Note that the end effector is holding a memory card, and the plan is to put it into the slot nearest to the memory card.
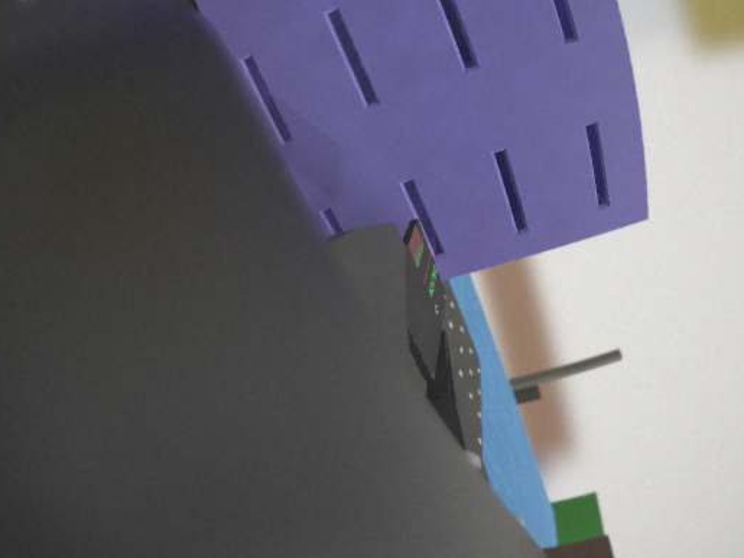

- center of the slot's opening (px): (423, 221)
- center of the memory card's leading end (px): (429, 258)
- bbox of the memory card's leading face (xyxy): [410, 217, 446, 295]
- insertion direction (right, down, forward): [0.03, -0.54, 0.84]
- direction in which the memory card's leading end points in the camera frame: [0.12, -0.43, 0.89]
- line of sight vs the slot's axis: 31°
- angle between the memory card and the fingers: 9°
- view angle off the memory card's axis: 31°

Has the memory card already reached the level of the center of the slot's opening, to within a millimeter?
no
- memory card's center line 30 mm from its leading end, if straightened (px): (424, 346)

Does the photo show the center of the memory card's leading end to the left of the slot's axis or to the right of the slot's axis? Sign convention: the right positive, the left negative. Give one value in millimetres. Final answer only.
2.2

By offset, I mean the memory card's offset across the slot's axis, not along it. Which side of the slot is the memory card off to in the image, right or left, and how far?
Right, 2.2 mm

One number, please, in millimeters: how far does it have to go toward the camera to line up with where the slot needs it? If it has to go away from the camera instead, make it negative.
+7.1 mm

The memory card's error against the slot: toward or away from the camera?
Away

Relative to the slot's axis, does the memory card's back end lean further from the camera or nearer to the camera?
nearer

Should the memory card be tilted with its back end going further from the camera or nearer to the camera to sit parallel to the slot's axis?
further

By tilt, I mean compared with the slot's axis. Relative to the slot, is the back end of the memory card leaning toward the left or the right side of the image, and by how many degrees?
Toward the left side, 5 degrees
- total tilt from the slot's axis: 8°
